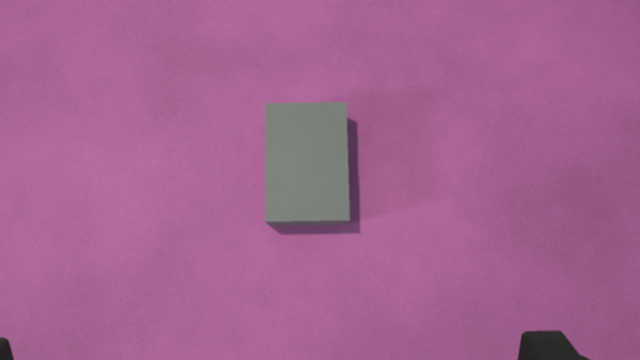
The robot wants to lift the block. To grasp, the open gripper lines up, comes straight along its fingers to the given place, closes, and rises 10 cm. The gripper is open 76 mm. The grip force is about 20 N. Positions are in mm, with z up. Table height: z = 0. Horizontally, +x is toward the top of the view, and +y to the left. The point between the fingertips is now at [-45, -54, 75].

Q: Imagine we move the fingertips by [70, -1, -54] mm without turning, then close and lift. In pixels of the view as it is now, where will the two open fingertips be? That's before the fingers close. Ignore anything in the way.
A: [161, 69] and [425, 67]

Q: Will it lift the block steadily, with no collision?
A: No
